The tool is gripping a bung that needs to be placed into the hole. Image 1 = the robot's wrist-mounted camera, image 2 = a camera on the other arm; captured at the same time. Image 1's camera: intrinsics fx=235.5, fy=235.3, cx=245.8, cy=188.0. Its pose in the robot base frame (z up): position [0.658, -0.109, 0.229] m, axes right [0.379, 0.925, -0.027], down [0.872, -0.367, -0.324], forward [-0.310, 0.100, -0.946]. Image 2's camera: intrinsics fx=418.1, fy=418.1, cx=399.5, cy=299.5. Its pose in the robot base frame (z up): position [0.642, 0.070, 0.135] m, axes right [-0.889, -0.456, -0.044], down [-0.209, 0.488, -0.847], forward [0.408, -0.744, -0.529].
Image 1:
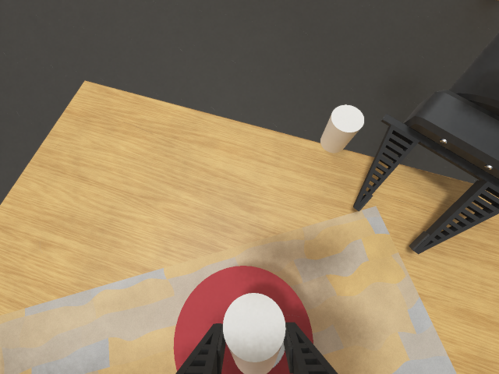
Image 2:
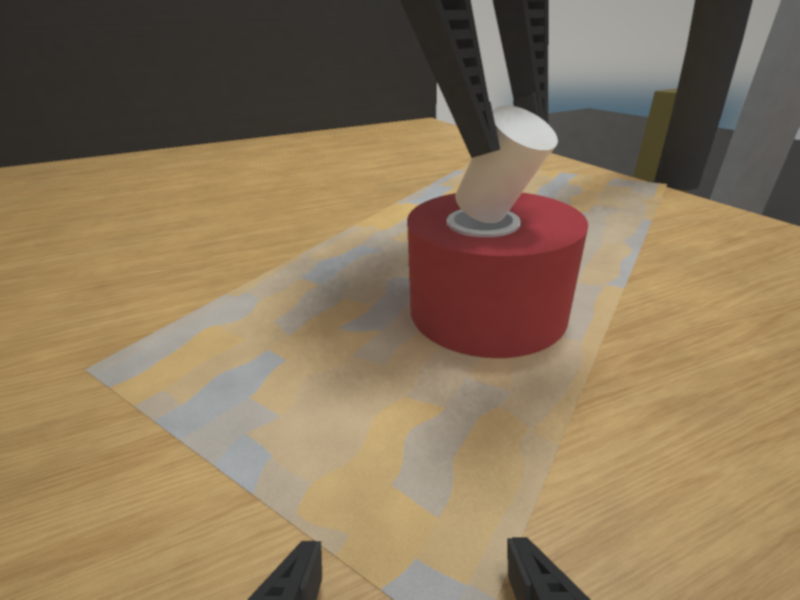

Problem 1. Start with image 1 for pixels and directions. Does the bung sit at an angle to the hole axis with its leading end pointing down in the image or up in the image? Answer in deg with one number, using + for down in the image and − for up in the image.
29

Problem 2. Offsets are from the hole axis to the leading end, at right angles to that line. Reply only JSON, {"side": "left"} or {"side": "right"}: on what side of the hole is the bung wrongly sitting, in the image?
{"side": "left"}

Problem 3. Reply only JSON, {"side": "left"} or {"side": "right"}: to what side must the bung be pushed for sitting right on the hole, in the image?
{"side": "right"}

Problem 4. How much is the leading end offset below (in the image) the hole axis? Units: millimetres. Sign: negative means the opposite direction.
4

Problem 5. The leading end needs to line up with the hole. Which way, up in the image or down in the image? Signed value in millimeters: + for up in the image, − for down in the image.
4
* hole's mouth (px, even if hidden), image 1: [257, 338]
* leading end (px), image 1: [254, 349]
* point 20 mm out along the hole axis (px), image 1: [258, 349]
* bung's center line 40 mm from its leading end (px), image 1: [254, 326]
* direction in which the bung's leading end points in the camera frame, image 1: [0.03, 0.74, 0.67]
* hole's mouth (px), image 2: [483, 219]
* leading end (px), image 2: [480, 203]
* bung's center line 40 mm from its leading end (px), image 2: [521, 132]
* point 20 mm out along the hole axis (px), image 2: [485, 178]
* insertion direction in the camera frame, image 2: [0.04, 0.85, 0.53]
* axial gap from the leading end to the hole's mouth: 7 mm
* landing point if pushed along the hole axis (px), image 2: [479, 216]
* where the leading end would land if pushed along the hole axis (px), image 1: [254, 345]
